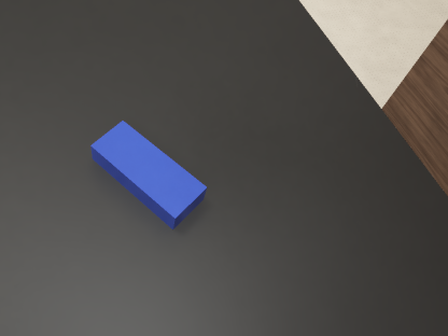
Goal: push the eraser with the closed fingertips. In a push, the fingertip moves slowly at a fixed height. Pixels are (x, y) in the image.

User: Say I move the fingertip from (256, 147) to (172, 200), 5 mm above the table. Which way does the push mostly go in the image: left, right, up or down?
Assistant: left

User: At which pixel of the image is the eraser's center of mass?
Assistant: (146, 172)

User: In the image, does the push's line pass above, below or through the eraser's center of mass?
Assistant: Below it

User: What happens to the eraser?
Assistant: It slides, and turns clockwise by about 30° (seen from above).
